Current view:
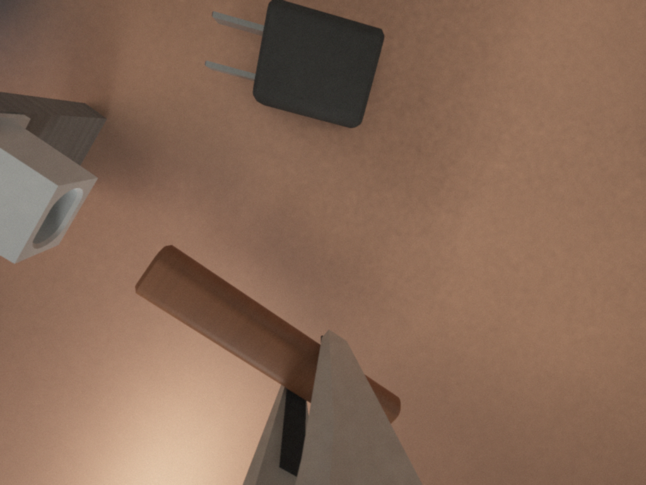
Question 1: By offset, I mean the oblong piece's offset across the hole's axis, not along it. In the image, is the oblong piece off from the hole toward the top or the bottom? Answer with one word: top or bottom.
top
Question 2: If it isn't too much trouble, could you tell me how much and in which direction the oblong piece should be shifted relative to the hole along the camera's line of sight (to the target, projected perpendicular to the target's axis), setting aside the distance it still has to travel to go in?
2 mm toward the camera
